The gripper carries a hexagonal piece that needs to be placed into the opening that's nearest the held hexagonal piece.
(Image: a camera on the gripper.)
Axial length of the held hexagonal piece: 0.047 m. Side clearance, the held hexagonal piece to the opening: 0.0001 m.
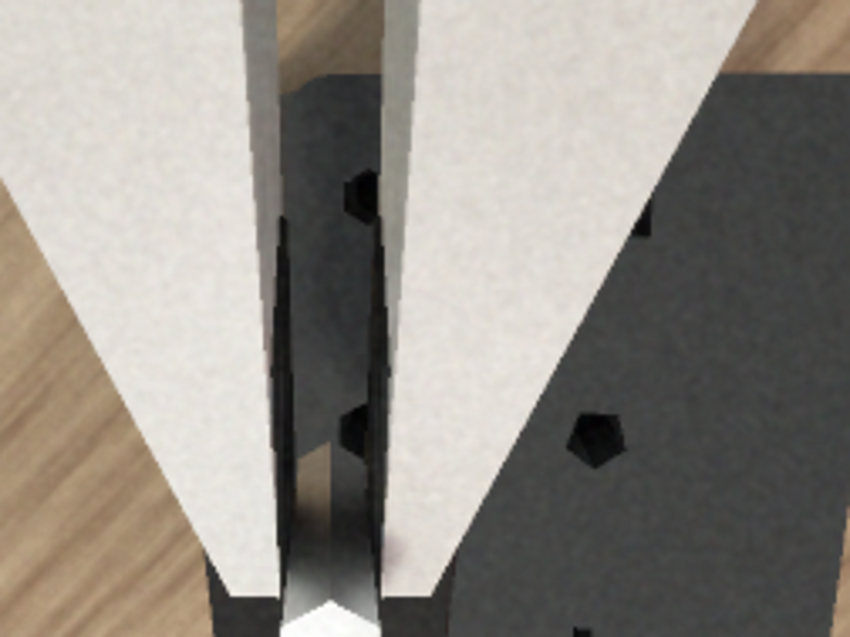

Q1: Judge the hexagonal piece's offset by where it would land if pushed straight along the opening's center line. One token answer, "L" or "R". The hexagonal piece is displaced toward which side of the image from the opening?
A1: L
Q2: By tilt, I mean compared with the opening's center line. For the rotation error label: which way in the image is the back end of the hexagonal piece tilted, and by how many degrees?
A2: Right, 5°
